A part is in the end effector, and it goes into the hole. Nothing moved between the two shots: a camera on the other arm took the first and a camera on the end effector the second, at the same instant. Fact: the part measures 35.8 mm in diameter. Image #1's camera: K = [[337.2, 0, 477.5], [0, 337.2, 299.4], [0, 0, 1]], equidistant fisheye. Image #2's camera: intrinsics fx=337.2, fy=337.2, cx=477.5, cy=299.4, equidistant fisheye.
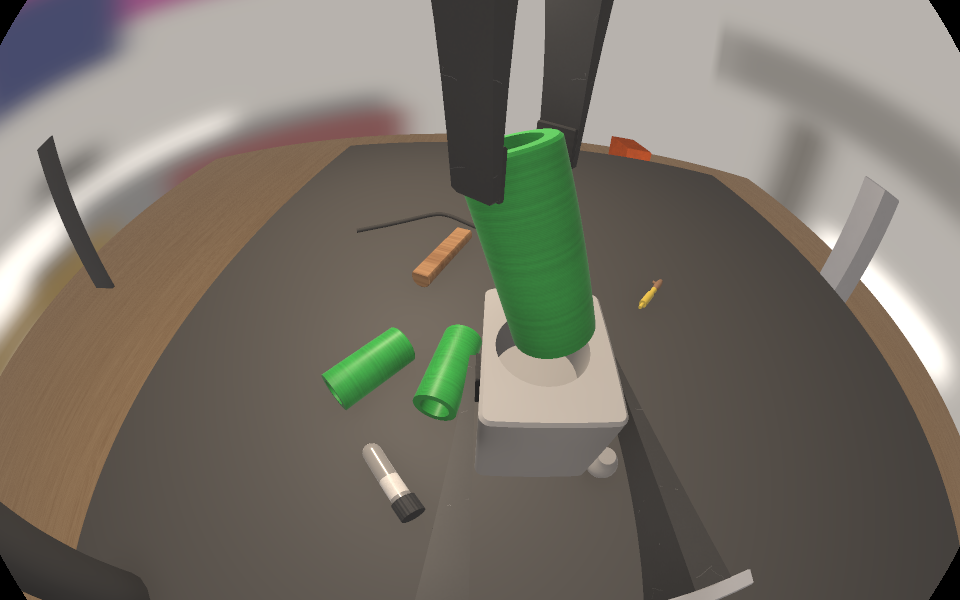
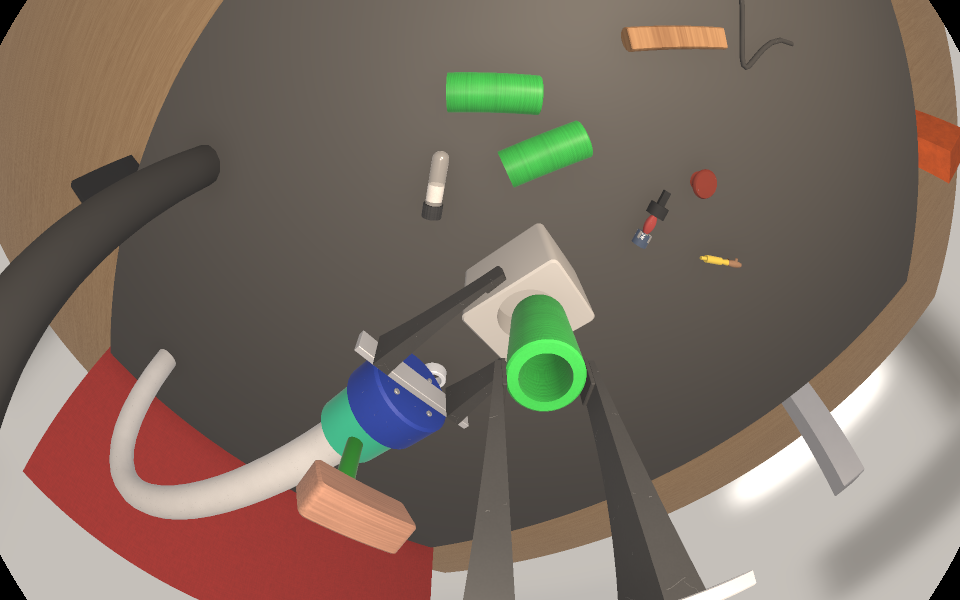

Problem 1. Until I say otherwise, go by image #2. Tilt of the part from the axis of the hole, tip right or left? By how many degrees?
right, 2°
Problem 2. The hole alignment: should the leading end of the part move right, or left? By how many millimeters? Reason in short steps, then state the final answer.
Tip at [538, 321], hole at [528, 315]
Gap along the axis ≈ 6.3 mm
Pushed straight in, it lands at [537, 315]
Its miss has a component of 9.3 px right
Scale that way ≈ 1.52 px/mm
Offset = 9.3 / 1.52 = 6.1 mm
Final answer: left, 6.1 mm
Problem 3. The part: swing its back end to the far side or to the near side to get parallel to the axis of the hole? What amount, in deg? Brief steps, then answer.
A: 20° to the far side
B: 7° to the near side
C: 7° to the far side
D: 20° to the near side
If it were straight, the part would be seen about 39° from end-on
It's seen about 19° from end-on
Its back end leans 39 - 19 = 20° to the near side, so its tip points to the far side
Final answer: A
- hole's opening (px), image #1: [543, 346]
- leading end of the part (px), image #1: [553, 327]
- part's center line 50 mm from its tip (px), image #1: [527, 219]
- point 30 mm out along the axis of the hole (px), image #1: [557, 292]
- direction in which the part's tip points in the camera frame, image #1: [0.30, 0.78, 0.55]
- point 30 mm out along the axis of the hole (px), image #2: [533, 346]
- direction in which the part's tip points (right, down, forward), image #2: [0.13, -0.26, 0.96]
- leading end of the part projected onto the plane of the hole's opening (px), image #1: [550, 337]
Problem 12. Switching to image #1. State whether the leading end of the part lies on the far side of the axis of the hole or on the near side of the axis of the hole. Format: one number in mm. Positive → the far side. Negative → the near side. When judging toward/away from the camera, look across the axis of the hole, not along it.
5.9
